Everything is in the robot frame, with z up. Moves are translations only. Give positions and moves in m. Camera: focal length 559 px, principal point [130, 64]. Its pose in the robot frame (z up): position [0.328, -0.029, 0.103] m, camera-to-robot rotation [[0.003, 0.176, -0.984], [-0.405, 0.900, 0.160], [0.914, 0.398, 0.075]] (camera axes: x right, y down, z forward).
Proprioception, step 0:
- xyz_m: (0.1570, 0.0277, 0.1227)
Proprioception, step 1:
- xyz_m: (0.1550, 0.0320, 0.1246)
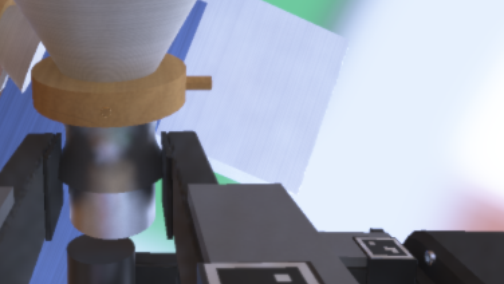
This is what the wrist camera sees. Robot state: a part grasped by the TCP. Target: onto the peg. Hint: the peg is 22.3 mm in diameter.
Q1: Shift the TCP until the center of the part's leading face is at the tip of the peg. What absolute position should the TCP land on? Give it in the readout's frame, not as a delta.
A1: (0.1584, 0.0424, 0.1250)
